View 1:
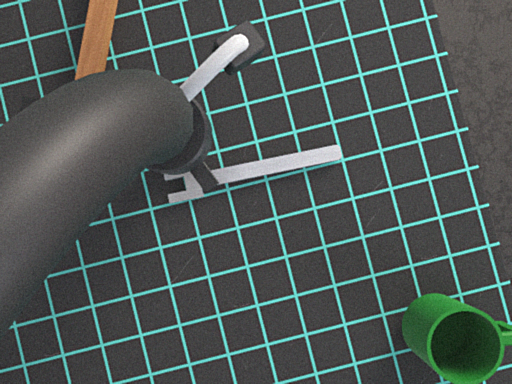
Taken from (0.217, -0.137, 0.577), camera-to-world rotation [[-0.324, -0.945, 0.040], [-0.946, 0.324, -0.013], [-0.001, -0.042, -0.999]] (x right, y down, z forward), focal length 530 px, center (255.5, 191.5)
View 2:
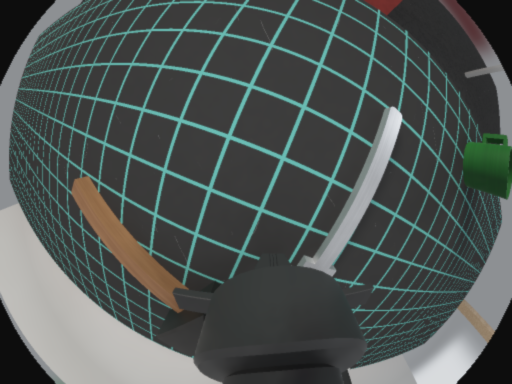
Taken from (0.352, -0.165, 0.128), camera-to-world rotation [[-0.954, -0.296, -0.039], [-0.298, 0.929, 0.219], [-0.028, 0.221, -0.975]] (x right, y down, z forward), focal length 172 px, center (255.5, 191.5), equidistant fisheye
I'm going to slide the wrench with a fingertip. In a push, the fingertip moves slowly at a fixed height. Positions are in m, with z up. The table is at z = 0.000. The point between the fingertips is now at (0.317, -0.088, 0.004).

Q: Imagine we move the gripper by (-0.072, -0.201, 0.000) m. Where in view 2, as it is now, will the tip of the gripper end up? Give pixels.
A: (401, 77)

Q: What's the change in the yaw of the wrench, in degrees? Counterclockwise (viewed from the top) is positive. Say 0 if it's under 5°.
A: 0
